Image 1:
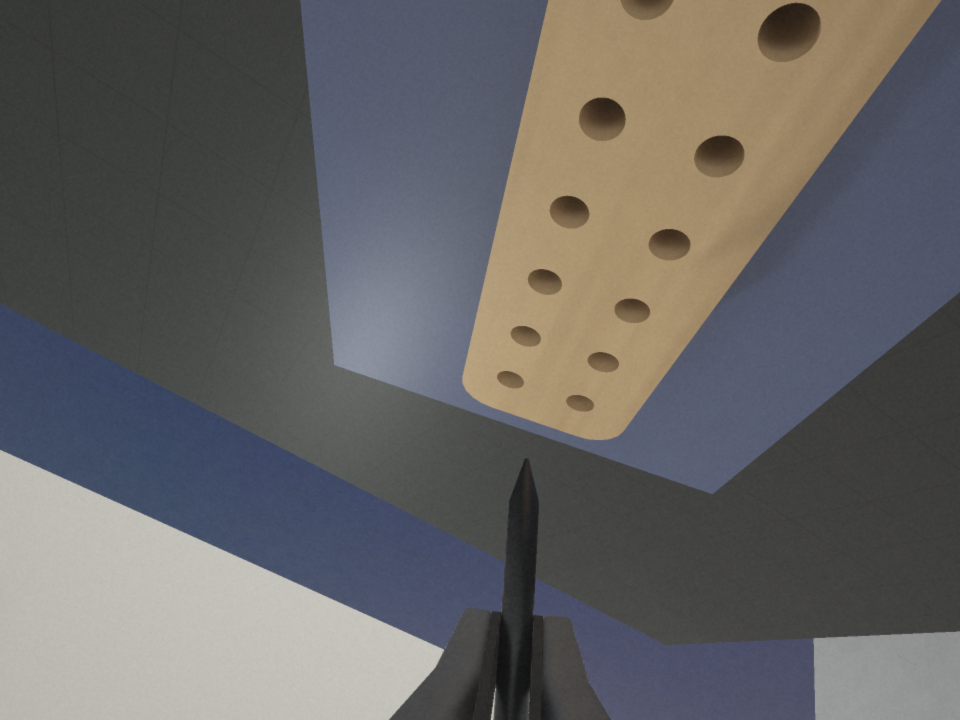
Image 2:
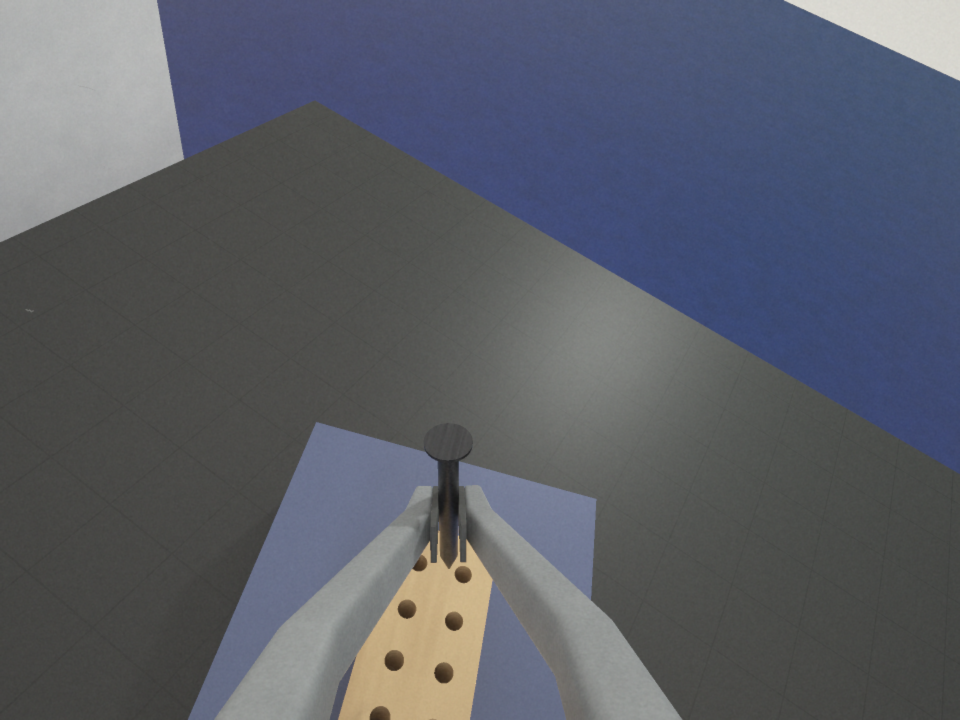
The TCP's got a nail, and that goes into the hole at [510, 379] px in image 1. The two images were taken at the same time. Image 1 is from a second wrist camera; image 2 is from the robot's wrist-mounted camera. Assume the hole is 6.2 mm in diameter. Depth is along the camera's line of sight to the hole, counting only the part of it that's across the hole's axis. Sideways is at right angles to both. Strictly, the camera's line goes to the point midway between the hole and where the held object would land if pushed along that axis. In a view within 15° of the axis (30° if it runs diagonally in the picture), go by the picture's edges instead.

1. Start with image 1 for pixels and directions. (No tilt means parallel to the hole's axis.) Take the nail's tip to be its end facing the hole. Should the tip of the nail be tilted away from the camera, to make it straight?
Yes
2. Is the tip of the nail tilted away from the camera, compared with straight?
No
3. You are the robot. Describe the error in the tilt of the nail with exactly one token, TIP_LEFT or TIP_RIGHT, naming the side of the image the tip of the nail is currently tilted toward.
TIP_LEFT
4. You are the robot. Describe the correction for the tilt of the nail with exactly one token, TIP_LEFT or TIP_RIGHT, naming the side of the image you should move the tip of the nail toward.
TIP_RIGHT
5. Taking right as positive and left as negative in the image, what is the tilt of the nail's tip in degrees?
-12°
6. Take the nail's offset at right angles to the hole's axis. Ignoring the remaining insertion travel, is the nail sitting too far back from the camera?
No.
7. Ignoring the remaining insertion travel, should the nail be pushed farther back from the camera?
Yes.
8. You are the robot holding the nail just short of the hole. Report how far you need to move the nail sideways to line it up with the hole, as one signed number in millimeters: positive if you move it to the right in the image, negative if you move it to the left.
-7.9 mm
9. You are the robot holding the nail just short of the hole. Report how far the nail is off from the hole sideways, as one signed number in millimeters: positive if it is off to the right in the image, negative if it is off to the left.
+7.9 mm
